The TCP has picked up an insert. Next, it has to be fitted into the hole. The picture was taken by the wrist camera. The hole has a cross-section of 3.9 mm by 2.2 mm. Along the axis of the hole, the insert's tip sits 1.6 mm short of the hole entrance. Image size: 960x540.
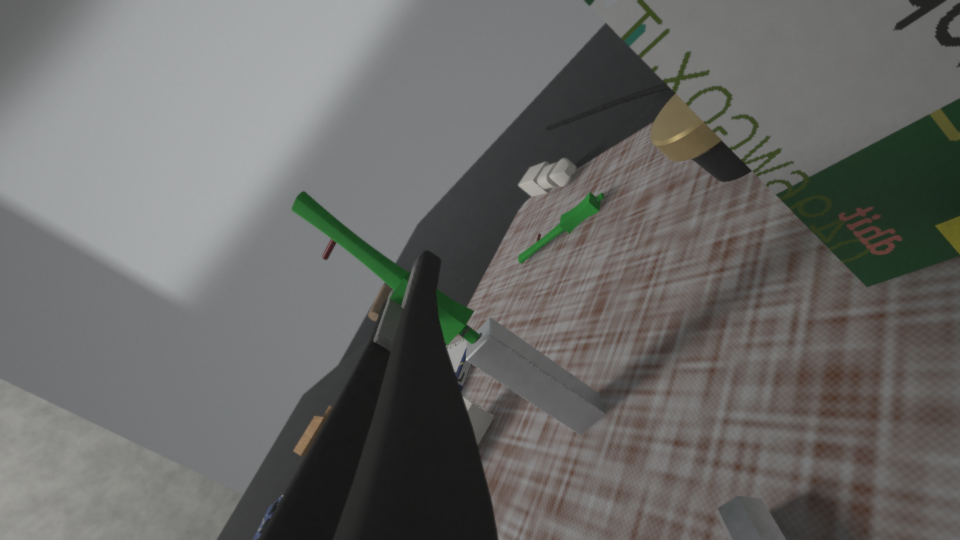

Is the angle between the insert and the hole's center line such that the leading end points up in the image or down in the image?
down
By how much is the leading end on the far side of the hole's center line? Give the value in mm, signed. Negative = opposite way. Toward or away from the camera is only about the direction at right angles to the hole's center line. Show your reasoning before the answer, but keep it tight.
Leading end at (475, 339), hole at (477, 337)
Gap along the axis ≈ 1.6 mm
Pushed straight in, it lands at (480, 342)
Its miss has a component of 5.1 px closer to the camera
Scale that way ≈ 1.39 px/mm
Offset = 5.1 / 1.39 = 3.7 mm
=> -3.7
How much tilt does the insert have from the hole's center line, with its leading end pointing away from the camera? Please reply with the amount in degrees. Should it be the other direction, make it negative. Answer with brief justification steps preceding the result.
If it were straight, the insert would be seen about 69° from end-on
It's seen about 83° from end-on
Its rear end leans 83 - 69 = 14° farther from the camera, so its leading end points closer to the camera
=> -14
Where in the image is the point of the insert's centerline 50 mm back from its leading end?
(320, 218)
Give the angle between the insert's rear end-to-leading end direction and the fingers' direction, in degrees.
104 deg
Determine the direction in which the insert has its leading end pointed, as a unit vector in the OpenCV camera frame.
[0.79, 0.62, 0.03]
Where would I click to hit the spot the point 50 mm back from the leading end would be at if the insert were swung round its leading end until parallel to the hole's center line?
(305, 224)
